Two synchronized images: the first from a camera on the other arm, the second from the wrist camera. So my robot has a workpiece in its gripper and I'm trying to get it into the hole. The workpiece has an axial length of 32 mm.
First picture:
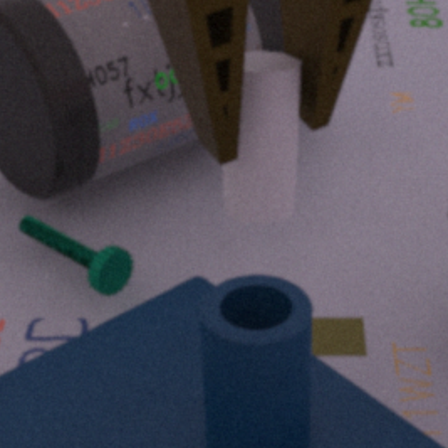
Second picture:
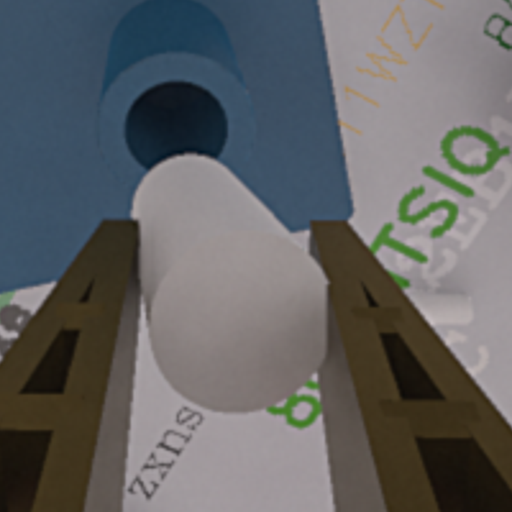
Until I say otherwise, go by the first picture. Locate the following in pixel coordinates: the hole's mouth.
(256, 306)
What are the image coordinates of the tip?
(259, 210)
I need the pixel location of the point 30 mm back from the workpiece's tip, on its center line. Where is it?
(259, 73)
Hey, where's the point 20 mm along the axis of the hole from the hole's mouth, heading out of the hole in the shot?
(255, 233)
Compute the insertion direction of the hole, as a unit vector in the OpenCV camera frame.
[0.01, 0.82, 0.57]
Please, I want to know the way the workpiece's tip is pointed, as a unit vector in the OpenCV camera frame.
[0.00, 0.92, 0.39]
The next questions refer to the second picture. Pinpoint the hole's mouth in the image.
(176, 130)
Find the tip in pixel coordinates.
(188, 210)
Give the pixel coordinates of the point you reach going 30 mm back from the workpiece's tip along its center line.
(237, 311)
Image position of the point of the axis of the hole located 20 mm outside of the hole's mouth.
(180, 185)
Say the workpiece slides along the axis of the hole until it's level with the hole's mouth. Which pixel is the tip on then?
(181, 133)
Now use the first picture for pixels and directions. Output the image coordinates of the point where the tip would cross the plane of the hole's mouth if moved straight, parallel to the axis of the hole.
(260, 307)
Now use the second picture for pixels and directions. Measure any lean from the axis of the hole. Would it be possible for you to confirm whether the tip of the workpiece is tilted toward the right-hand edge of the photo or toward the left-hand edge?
It is tilted toward the left-hand edge.
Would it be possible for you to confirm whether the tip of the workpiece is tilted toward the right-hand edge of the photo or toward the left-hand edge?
It is tilted toward the left-hand edge.
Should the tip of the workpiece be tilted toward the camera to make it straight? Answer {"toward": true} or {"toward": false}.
{"toward": true}
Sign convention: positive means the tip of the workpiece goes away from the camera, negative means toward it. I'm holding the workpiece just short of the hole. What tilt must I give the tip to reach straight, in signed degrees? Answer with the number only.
-9
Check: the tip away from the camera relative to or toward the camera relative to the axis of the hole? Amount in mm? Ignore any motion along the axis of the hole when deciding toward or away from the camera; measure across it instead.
away, 0.7 mm
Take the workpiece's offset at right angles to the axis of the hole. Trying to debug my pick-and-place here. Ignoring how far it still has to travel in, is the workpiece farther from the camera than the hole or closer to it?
Farther
